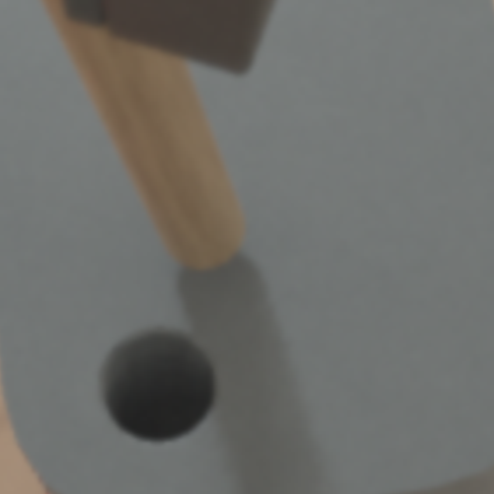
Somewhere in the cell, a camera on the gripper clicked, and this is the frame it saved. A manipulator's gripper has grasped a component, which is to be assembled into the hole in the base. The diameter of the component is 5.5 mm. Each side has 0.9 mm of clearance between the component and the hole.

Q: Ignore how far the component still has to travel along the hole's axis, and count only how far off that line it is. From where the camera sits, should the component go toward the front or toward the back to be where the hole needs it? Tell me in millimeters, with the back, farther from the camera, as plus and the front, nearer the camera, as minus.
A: -8.9 mm
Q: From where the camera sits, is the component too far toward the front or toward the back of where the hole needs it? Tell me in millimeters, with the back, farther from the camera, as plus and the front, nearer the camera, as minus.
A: +8.9 mm
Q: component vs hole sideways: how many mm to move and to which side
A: 4.9 mm, left
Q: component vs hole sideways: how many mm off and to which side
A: 4.9 mm, right
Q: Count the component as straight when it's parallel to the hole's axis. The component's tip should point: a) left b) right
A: a
